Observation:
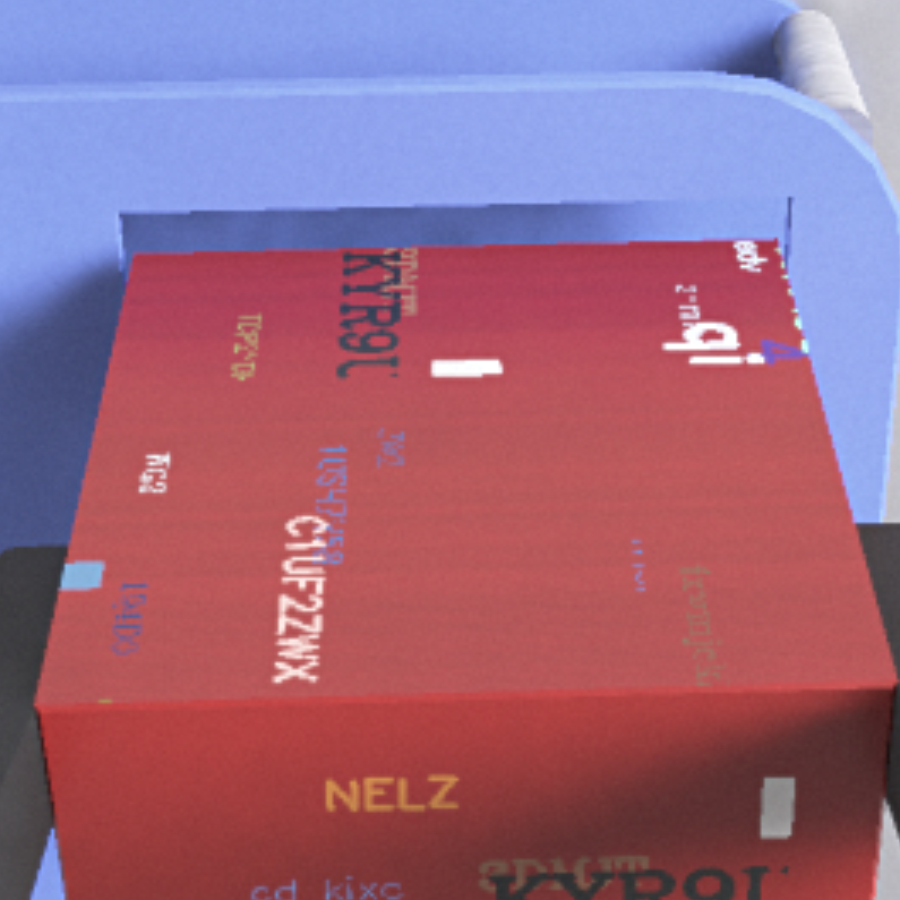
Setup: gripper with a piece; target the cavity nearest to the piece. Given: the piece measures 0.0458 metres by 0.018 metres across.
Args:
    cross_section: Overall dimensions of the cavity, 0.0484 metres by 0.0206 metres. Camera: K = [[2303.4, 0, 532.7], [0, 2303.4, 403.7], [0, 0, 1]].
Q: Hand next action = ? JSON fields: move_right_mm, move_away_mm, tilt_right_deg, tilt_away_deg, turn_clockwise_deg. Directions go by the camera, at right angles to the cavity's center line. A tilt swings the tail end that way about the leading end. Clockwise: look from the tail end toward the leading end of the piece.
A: {"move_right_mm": -0.1, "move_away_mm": -0.9, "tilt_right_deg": 0, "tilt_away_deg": 0, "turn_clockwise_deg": 0}
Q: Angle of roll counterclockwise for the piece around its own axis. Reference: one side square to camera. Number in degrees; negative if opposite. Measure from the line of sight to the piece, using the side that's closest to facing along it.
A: 0
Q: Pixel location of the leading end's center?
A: (459,352)
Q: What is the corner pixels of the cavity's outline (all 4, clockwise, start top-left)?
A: (114,213), (792,197), (777,437), (142,454)
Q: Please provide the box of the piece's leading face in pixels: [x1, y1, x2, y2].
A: [134, 236, 777, 462]
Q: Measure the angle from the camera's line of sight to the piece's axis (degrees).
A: 31 degrees
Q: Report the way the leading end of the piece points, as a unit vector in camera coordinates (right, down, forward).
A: [-0.04, -0.54, 0.84]
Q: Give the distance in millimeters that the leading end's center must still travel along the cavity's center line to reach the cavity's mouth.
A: 1.8 mm
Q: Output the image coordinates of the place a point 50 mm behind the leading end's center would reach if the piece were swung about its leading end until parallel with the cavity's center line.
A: (471,822)
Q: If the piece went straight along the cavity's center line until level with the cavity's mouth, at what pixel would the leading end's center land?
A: (459,339)
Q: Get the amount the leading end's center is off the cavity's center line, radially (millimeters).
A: 0.9 mm
